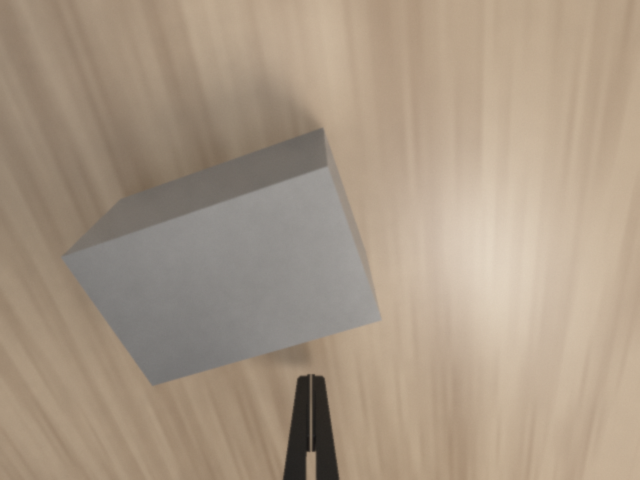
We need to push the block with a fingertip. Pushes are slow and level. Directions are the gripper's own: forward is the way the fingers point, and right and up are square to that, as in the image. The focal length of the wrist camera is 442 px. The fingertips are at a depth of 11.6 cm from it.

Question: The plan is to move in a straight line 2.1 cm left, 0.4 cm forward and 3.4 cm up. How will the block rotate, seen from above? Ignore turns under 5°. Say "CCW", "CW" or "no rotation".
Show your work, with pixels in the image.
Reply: The push goes from (311, 382) to (218, 268).
In the image, it goes mostly up.
The center of mass is at (239, 254). Projected to the push's height, it's at (244, 238).
The push's line passes left of the center of mass.
Pushing up, left of the center of mass, turns it clockwise.
Answer: CW

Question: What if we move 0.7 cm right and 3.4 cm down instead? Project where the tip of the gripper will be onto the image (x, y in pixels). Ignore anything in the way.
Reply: (335, 453)
